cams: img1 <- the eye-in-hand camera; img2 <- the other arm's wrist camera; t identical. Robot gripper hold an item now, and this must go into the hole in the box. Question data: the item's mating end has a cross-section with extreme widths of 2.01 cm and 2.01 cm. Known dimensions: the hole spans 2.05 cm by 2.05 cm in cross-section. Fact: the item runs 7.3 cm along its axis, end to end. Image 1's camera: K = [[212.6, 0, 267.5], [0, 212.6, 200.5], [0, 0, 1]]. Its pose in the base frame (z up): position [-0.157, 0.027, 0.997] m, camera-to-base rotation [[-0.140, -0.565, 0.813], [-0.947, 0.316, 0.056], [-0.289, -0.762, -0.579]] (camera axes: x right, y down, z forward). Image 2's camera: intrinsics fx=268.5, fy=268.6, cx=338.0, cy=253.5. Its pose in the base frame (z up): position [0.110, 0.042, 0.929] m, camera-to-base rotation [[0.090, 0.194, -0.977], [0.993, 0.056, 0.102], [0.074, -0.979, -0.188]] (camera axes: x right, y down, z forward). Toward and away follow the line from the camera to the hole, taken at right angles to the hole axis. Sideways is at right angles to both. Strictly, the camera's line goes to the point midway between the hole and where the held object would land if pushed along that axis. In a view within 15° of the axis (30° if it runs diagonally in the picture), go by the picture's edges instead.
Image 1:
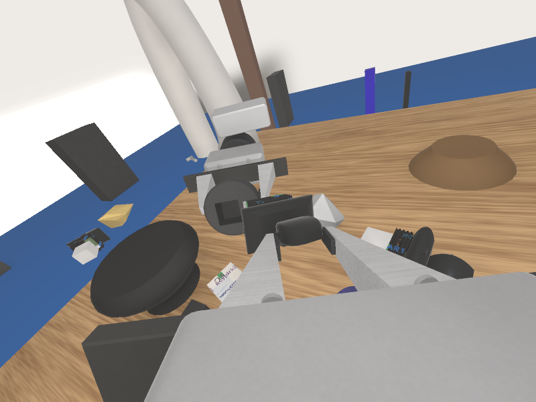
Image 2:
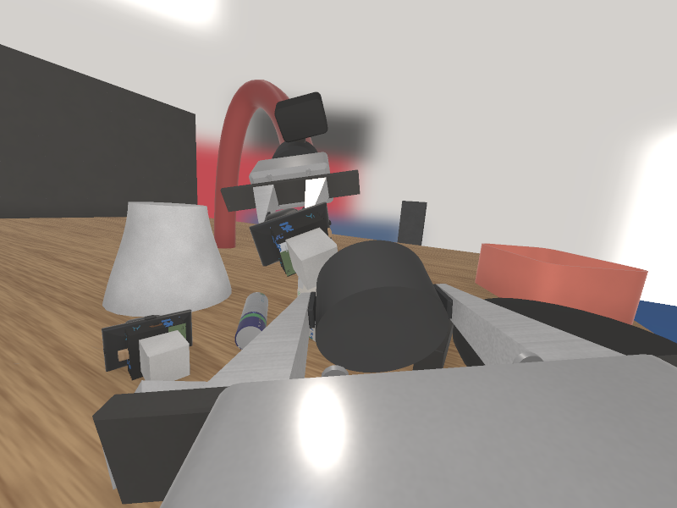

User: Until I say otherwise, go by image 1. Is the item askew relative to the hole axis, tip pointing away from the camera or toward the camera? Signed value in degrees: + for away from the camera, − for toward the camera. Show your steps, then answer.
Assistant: Tip at [256, 211]
50 mm back along its center line: [288, 225]
If it were straight, that would be at [251, 233]
The difference has a component of 19.3 px toward the camera
At about 1.67 px/mm, that's 19.3 / 1.67 = 11.6 mm
Its back end leans asin(11.6 / 50) = 13° that way, so its tip points away from the camera
So: 13

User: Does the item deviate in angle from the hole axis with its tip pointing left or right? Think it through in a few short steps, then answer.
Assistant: Tip at [256, 211]
50 mm back along its center line: [288, 225]
If it were straight, that would be at [251, 233]
The difference has a component of 30.9 px right
At about 1.72 px/mm, that's 30.9 / 1.72 = 18.0 mm
Its back end leans asin(18.0 / 50) = 21° that way, so its tip points left
So: Left

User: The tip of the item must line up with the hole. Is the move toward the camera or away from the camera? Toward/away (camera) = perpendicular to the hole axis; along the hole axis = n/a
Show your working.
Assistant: Image 1: tip at [256, 211], hole at [228, 212]
Image 2: tip at [322, 268], hole at [377, 287]
Let g be the gap along the axis, d the offset away from image 1's camera, and s the offset to the right in image 1
s ≈ 20.3 mm
In image 1 it looks -12.9 mm out along the axis: 0.3 g + 0.94 d - 0.17 s = -12.9
In image 2 it looks 15.4 mm out along the axis: 0.7 g - 0.66 d - 0.28 s = 15.4
Solving: g = 15.9 mm, d = -15.1 mm
So: Away
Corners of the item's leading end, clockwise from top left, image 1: [243, 202], [265, 197], [268, 220], [246, 225]
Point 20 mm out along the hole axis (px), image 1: [224, 219]
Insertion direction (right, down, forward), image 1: [-0.01, -0.20, 0.98]
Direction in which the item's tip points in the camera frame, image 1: [-0.43, -0.12, 0.89]
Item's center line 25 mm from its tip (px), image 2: [304, 245]
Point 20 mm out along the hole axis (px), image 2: [370, 261]
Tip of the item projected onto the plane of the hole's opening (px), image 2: [322, 290]
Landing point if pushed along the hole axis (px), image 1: [256, 207]

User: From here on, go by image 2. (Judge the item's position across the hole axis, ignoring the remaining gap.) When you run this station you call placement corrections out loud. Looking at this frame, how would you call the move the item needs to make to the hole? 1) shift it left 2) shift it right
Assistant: 2

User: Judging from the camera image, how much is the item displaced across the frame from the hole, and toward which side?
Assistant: 25.2 mm toward the left
